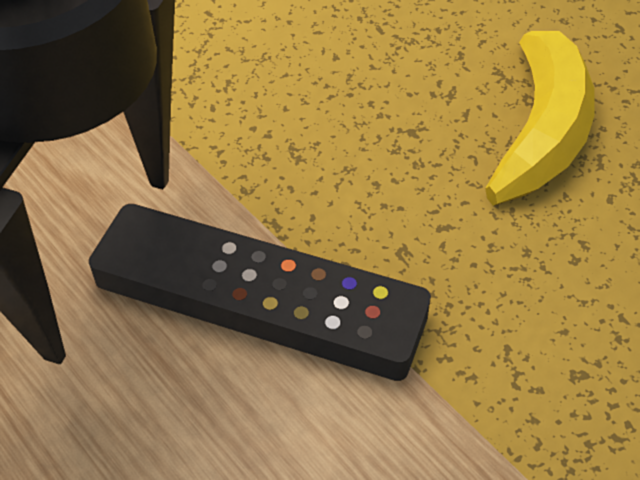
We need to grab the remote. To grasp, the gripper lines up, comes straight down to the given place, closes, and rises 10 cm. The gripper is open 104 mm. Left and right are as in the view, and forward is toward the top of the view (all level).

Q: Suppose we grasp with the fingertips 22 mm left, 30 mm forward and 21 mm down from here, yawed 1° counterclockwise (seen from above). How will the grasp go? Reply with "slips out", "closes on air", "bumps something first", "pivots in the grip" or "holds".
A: closes on air
